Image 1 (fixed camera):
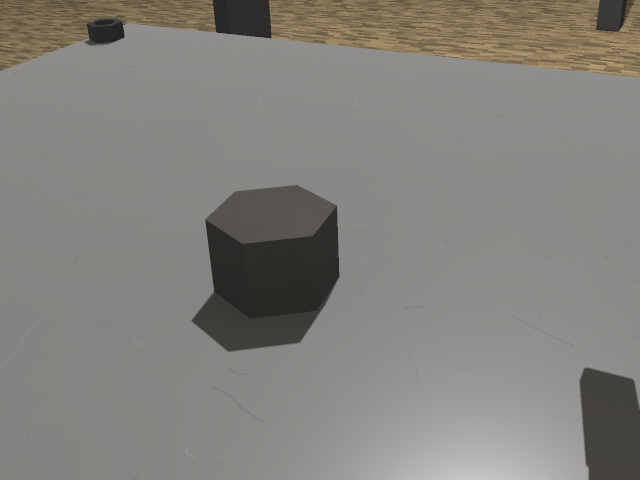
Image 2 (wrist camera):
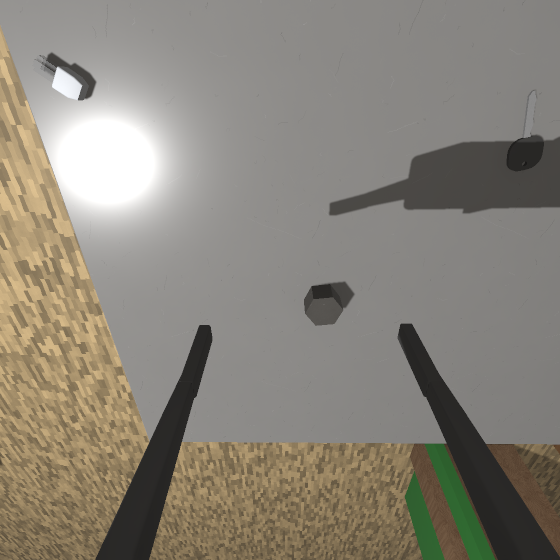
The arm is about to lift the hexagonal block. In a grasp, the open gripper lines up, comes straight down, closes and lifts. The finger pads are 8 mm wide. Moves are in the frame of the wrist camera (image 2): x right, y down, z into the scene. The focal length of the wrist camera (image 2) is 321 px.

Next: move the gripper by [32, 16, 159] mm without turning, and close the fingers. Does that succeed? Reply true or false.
false

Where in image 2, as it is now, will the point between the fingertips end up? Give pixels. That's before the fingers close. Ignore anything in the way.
[323, 322]

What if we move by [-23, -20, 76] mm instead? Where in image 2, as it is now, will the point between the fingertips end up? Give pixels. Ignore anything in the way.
[268, 291]

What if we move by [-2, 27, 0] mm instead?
[301, 379]

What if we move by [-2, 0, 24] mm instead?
[299, 325]

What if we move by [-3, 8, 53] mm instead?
[294, 330]

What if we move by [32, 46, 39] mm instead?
[346, 389]

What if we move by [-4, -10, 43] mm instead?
[294, 307]

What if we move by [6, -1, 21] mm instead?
[312, 324]

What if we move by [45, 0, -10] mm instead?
[389, 334]
